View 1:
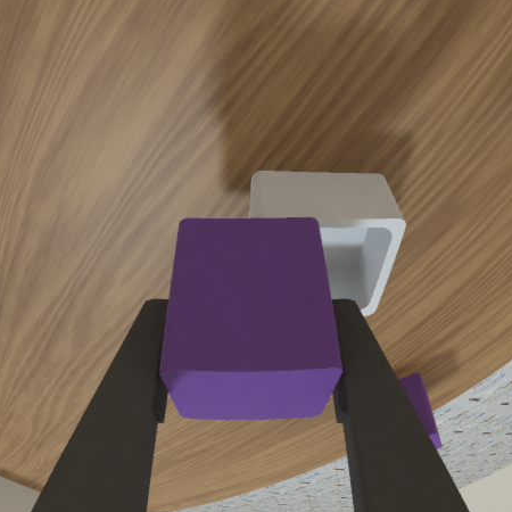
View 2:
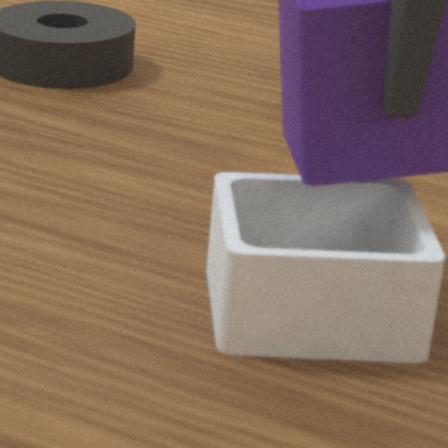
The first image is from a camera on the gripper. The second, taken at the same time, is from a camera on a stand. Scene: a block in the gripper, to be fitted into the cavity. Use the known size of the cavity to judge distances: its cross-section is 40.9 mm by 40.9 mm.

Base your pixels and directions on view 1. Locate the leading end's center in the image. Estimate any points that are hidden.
[248, 260]

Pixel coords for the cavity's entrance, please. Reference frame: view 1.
[321, 274]

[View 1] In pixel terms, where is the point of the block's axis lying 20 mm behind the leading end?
[249, 320]

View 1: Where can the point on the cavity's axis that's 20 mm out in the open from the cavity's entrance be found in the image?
[329, 322]

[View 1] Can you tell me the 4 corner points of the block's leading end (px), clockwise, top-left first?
[177, 217], [319, 216], [306, 293], [191, 294]

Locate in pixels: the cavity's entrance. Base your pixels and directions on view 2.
[323, 214]

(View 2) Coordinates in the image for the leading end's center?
[369, 149]

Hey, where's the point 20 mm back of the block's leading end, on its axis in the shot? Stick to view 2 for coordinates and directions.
[368, 70]

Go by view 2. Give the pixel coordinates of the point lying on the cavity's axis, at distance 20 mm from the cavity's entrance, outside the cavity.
[333, 132]

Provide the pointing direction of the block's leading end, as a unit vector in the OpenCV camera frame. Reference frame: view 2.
[0.12, 0.87, 0.47]

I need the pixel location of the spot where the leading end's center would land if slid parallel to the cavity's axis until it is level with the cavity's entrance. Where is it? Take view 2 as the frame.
[365, 177]

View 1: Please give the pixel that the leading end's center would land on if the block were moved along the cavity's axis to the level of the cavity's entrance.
[249, 244]

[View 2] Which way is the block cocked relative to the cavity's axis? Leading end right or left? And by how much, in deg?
7 deg right

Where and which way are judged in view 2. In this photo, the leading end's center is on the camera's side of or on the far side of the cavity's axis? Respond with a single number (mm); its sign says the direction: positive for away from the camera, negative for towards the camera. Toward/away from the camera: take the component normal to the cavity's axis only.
26.3

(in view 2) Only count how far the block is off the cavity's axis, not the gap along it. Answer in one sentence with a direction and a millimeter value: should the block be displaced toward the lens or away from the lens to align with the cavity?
It should be displaced 26.3 mm toward the lens.

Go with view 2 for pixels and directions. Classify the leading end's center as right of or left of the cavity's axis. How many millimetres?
8.5 mm right

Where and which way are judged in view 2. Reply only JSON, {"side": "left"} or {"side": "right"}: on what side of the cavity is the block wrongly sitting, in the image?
{"side": "right"}

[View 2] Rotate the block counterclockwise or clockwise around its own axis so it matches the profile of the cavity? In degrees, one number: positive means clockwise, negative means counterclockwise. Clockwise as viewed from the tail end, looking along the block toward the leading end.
3

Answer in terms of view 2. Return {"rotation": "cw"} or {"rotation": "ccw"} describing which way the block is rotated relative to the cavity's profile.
{"rotation": "ccw"}

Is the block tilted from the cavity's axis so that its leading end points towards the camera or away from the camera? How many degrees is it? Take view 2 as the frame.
3 deg away

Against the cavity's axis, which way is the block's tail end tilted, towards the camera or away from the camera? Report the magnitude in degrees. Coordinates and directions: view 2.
3 deg towards

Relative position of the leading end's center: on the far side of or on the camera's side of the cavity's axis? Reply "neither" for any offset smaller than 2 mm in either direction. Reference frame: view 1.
camera's side

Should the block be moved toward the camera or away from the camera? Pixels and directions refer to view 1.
away from the camera
